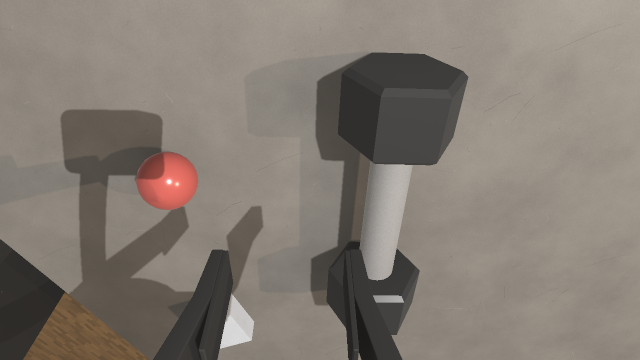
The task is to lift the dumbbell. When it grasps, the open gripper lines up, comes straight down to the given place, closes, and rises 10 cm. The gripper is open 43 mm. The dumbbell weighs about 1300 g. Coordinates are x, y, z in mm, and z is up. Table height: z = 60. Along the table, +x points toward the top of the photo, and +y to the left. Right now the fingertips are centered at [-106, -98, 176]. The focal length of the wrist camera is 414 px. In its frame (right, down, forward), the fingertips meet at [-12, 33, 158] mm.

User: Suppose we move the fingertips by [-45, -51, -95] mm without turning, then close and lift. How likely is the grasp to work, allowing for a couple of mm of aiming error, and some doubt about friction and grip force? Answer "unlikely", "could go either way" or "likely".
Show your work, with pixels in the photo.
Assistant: Open fingertips: [345, 204] and [413, 204]
Their height above the table: 22 mm
Way in: clear.
The fingers overlap it by 18 mm from their tips.
Width at the pads: 24 mm
Once gripped, the pads press on it head-on.
Weight: about 1300 g
Center of mass: [383, 210], 0 mm horizontally from the middle of where it's gripped
The pads can hold that.
Answer: likely

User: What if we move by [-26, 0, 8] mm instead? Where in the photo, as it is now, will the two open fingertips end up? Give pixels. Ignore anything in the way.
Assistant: [235, 325] and [342, 325]

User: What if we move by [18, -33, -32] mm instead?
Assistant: [315, 178] and [418, 178]

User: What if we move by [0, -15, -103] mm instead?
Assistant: [286, 135] and [359, 135]
